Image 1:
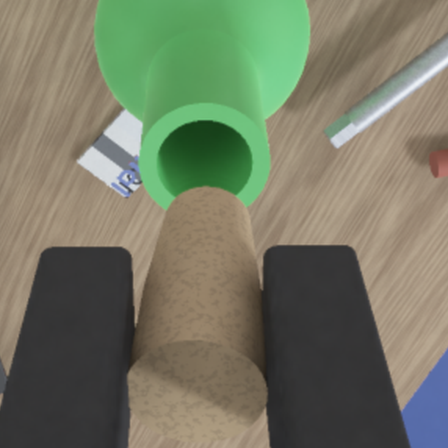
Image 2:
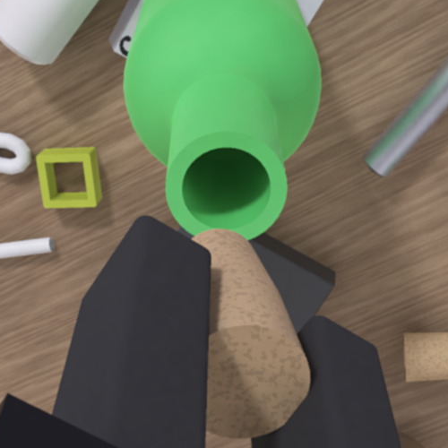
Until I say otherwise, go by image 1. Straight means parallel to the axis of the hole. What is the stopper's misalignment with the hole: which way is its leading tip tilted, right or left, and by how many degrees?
Right, 3 degrees
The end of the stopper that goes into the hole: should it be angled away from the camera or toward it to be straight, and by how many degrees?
Away from the camera, 5°
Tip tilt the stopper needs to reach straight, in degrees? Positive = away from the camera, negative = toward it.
+5°
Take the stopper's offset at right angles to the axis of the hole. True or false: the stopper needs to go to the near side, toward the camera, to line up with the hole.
False
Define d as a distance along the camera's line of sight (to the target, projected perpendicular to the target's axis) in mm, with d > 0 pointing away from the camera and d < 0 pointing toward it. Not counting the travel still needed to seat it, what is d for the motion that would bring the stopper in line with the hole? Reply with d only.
3.5
